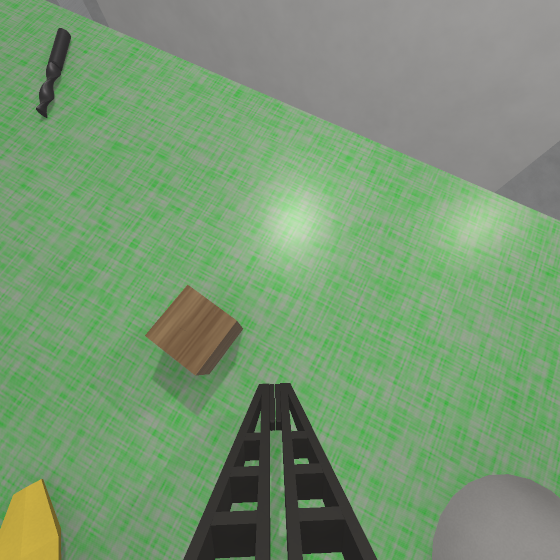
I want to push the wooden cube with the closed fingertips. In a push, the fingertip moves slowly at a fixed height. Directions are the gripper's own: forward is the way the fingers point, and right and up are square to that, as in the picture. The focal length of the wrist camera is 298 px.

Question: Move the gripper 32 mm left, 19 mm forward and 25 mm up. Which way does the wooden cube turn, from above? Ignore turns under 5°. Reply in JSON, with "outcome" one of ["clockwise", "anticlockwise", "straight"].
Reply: {"outcome": "anticlockwise"}
